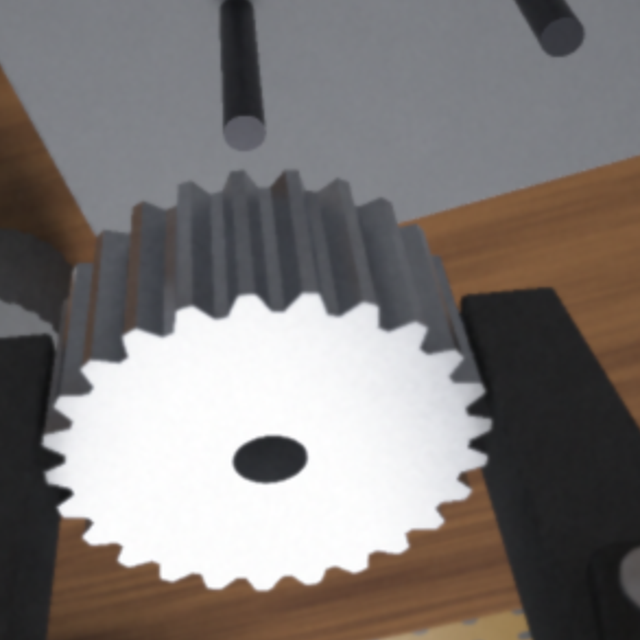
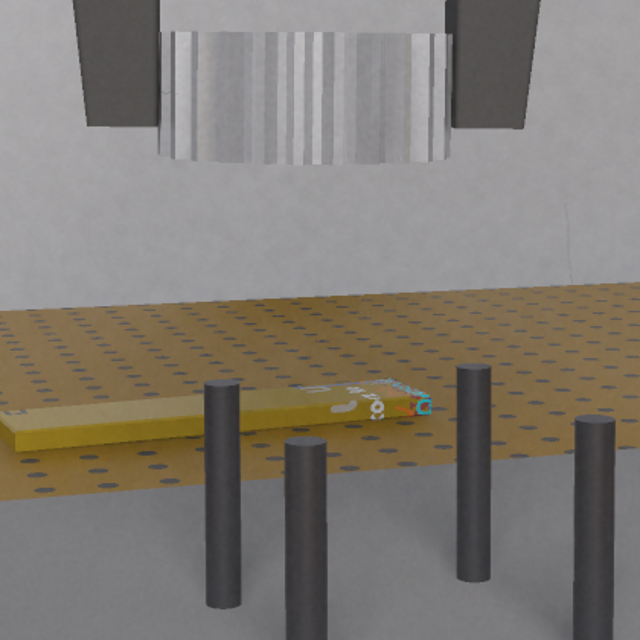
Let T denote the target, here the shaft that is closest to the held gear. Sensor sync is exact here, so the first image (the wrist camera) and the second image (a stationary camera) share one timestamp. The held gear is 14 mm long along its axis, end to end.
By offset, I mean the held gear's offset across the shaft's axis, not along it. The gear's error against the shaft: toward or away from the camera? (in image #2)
Away
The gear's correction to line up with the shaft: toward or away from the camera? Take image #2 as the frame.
Toward
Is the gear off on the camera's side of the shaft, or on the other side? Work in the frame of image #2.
the other side
